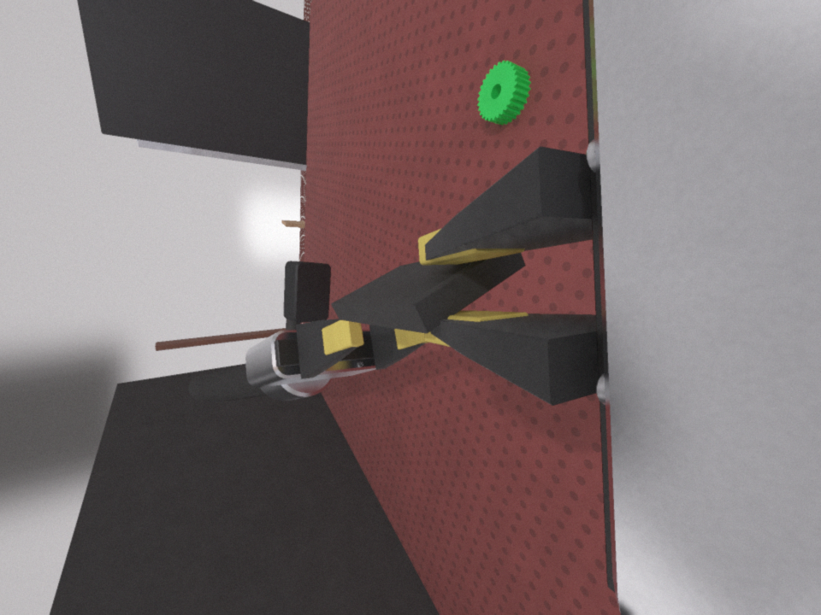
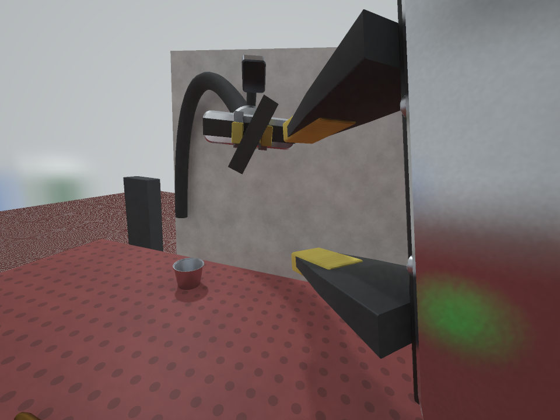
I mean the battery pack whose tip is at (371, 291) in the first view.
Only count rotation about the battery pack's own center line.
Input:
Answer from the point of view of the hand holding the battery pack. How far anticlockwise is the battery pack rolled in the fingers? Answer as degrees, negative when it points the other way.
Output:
24.3
